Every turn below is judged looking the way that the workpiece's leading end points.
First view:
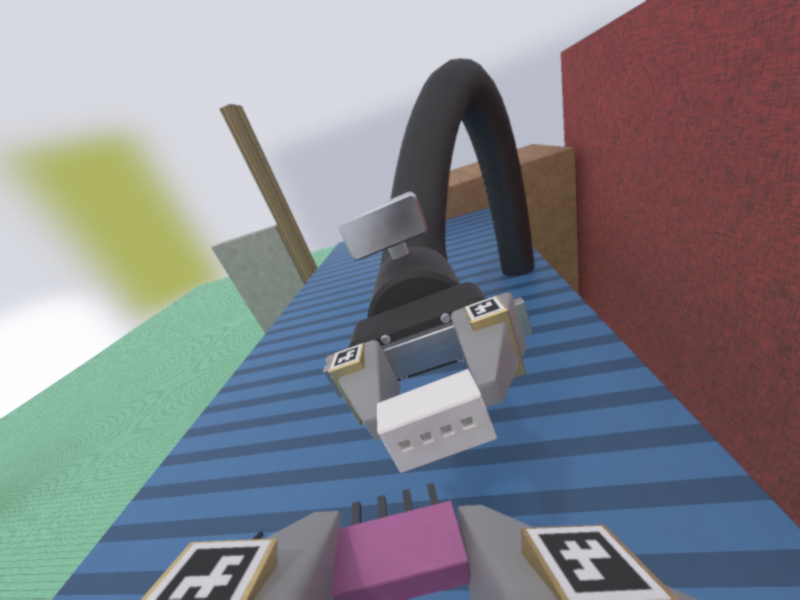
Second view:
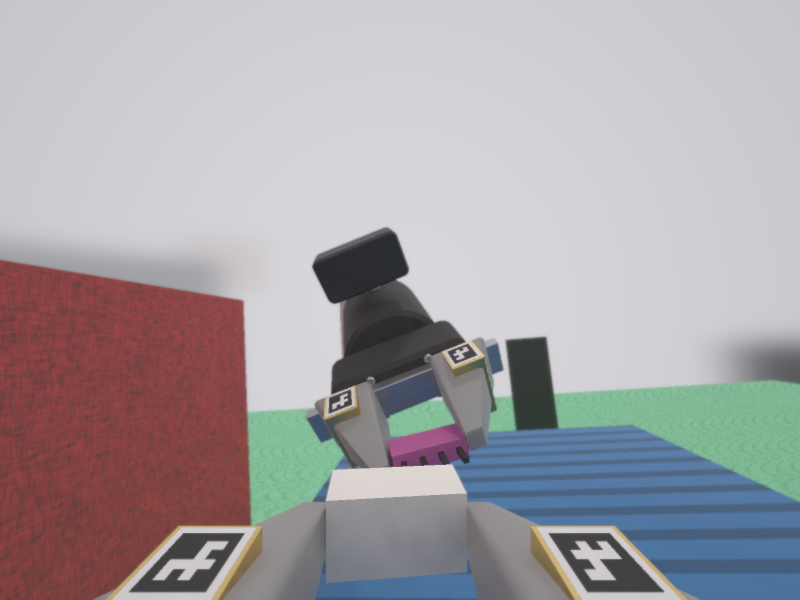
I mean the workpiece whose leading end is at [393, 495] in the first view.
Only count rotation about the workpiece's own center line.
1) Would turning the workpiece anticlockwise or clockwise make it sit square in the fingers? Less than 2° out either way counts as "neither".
Clockwise
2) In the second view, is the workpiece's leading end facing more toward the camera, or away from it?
Toward
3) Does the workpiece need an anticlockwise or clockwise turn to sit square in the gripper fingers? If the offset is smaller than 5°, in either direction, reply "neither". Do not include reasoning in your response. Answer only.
Clockwise
